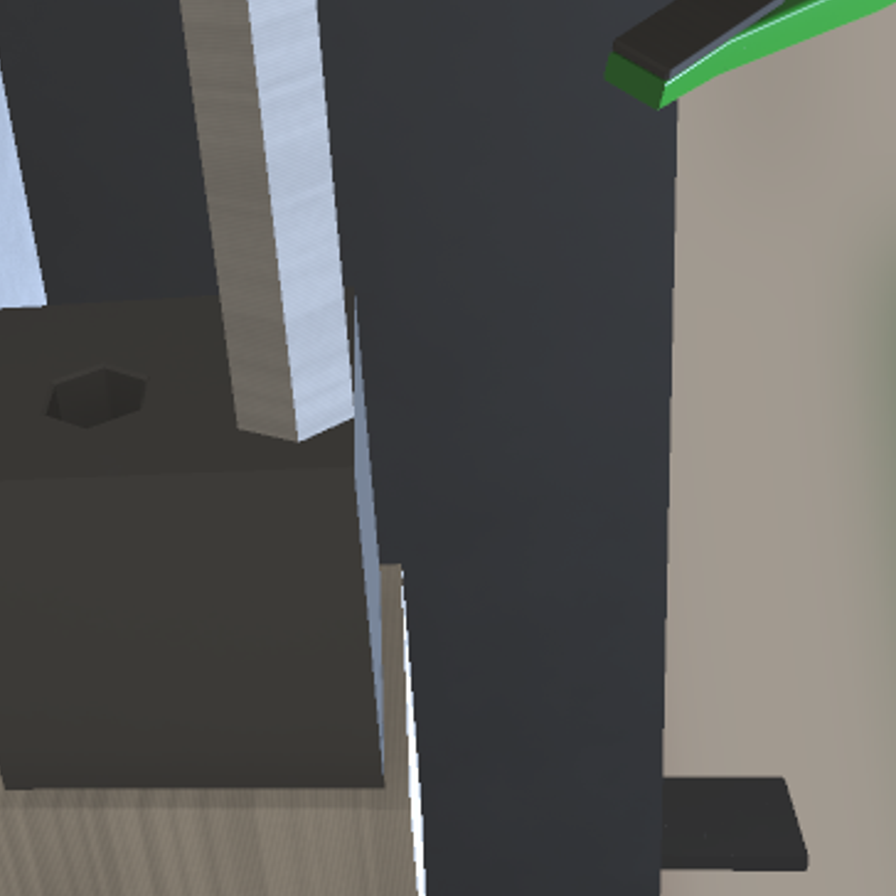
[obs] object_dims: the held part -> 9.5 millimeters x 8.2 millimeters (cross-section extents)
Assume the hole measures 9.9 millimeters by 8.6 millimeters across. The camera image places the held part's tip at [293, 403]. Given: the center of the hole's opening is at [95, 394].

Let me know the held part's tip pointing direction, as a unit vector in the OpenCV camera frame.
[0.15, 0.88, 0.46]
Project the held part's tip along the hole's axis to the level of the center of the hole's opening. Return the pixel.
[310, 552]
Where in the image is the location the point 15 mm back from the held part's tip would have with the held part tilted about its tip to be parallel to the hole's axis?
[272, 219]
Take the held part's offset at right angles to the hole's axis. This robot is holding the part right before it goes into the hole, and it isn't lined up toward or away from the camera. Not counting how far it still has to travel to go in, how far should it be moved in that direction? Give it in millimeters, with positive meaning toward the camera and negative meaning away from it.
-26.2 mm
